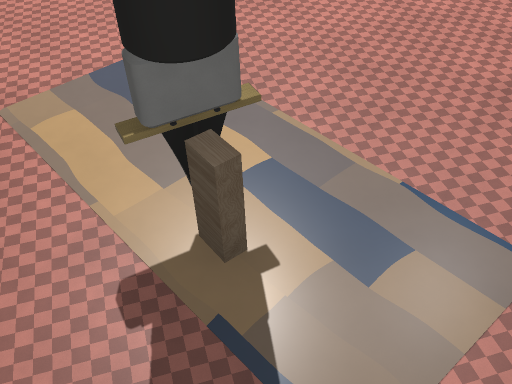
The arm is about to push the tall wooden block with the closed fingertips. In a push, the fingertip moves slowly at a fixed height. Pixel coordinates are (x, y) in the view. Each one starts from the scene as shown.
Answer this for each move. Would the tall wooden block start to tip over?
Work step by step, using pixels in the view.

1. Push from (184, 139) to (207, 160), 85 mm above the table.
Center of mass: (218, 198)
The push is 85 mm up, and the edge of the base is 19 mm past the center of mass.
Tipping takes table friction over about 0.2, and most tables have more.
Answer: Yes.

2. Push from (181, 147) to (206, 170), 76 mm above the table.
Center of mass: (218, 198)
The push is 76 mm up, and the edge of the base is 19 mm past the center of mass.
Tipping takes table friction over about 0.2, and most tables have more.
Answer: Yes.
